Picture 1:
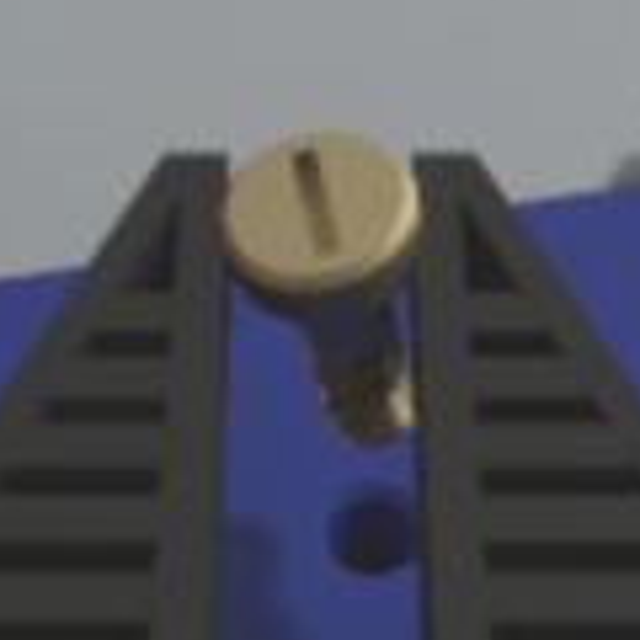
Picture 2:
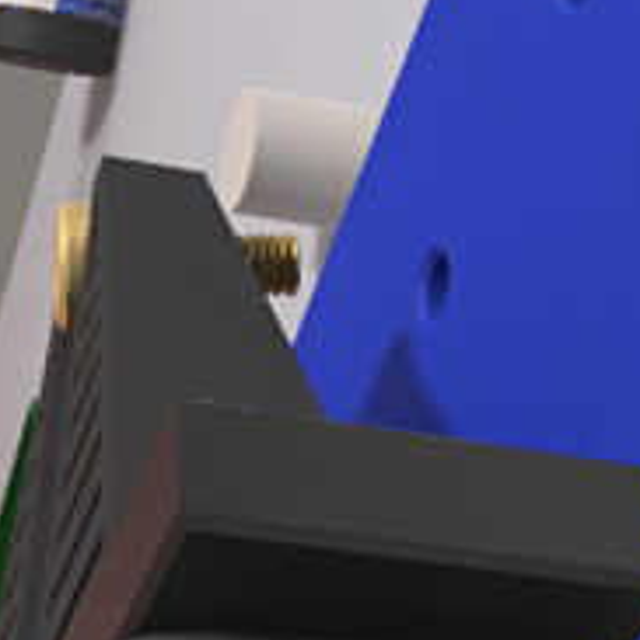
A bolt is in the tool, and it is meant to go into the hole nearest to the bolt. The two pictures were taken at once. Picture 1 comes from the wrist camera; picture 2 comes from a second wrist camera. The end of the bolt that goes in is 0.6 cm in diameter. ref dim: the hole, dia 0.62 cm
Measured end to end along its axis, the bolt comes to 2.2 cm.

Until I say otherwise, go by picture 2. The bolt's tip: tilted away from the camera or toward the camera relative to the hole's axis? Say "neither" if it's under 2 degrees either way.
toward
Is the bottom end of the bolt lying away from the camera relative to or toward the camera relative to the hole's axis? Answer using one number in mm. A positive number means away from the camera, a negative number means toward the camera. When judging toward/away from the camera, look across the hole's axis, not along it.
0.0
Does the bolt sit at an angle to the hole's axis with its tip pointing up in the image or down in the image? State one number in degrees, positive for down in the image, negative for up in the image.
-9.8
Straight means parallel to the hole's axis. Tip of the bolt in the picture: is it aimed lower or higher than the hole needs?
higher
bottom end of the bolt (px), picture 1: [374, 408]
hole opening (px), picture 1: [371, 529]
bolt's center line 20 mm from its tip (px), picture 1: [319, 217]
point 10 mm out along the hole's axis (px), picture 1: [373, 439]
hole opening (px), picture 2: [431, 287]
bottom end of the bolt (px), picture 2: [294, 265]
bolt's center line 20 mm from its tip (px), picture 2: [74, 267]
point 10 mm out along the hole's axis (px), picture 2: [328, 270]
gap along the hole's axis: 13.2 mm
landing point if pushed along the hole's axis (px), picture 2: [431, 287]
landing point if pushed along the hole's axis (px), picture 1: [371, 529]
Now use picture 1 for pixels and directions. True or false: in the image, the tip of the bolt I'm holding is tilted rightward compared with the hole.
True
